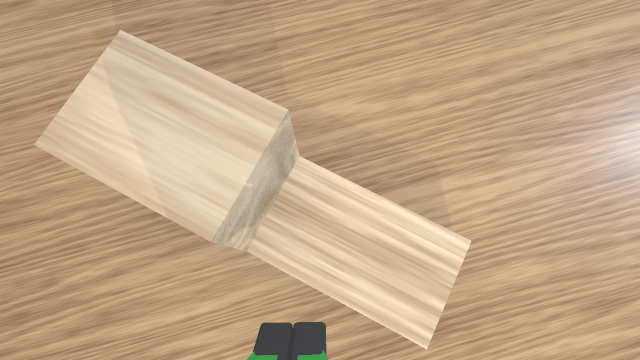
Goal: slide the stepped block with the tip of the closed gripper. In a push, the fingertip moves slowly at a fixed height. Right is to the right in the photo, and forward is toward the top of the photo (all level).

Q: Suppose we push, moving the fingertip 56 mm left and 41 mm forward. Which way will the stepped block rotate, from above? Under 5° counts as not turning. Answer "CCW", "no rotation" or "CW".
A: no rotation
